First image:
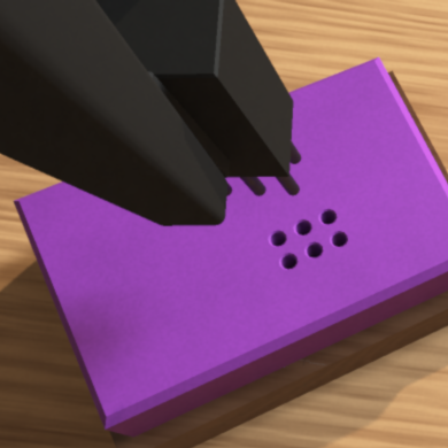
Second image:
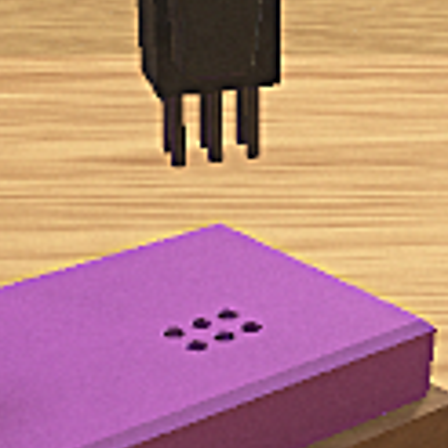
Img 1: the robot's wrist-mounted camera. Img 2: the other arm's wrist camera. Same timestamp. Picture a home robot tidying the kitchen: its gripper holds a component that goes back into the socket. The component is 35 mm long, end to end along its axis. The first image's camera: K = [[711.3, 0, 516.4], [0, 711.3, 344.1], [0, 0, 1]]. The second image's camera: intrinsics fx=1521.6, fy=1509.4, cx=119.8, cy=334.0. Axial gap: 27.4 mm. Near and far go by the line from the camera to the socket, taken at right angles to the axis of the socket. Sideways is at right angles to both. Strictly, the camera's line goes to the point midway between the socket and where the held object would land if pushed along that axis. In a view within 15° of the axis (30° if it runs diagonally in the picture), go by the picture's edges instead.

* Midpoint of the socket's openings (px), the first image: x=308, y=239

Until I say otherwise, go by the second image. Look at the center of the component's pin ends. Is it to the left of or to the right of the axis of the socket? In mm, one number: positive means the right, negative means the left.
-1.2
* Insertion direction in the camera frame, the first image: [-0.08, 0.24, 0.97]
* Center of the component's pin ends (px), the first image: x=260, y=174
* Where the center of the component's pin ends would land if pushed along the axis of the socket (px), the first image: x=299, y=243

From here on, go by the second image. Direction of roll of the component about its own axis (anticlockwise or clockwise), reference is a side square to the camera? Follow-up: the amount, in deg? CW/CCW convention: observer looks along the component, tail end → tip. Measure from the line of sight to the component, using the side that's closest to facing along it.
13 degrees anticlockwise
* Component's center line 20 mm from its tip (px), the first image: x=203, y=104
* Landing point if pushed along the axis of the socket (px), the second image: x=203, y=333
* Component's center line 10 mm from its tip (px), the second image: x=209, y=83
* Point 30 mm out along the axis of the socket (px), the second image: x=221, y=132
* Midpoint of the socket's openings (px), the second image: x=211, y=329

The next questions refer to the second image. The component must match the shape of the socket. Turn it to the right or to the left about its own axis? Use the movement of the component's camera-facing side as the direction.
Right

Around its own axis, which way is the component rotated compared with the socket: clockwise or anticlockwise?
Clockwise
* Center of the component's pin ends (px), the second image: x=211, y=153

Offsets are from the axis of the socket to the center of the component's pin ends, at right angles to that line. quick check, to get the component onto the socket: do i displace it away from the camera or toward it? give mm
away from the camera, 1.2 mm

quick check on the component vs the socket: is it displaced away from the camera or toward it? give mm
toward the camera, 1.2 mm

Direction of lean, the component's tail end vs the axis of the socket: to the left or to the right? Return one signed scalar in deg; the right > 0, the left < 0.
-4

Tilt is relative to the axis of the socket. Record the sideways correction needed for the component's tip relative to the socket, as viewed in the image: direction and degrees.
Left, 4°

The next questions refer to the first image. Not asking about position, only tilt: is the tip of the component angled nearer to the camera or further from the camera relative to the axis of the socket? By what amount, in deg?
0 degrees
